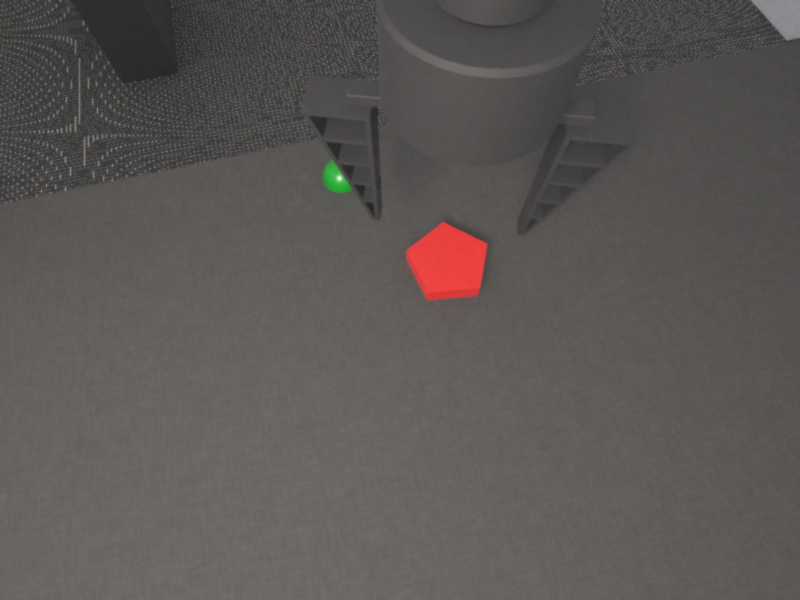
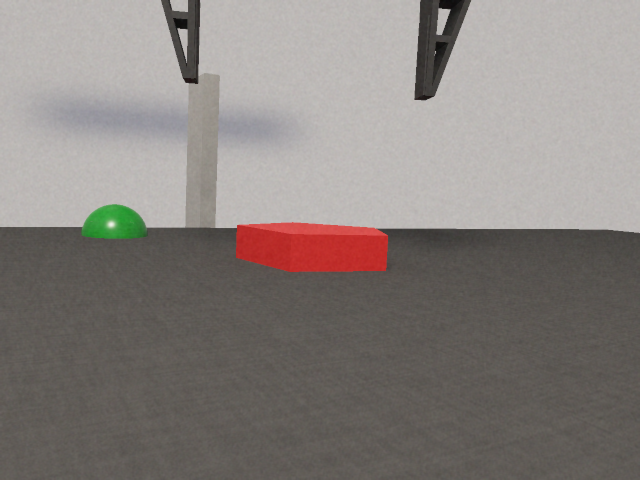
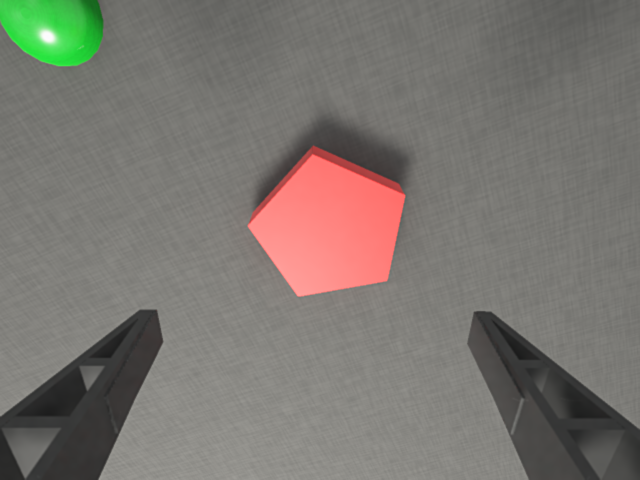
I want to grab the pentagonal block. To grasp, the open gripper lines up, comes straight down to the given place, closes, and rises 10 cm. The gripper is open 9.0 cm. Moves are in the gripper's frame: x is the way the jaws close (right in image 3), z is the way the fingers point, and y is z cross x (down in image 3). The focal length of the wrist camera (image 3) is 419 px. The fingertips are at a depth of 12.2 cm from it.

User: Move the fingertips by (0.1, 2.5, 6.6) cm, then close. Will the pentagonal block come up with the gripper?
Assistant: Yes.

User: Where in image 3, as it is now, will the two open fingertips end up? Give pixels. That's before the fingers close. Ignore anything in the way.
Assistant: (219, 279) and (415, 280)

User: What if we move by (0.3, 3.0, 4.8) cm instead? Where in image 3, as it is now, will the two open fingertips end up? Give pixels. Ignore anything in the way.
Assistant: (217, 311) and (428, 312)

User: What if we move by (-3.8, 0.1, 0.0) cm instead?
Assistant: (28, 328) and (338, 329)

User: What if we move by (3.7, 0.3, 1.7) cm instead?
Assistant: (291, 301) and (563, 302)
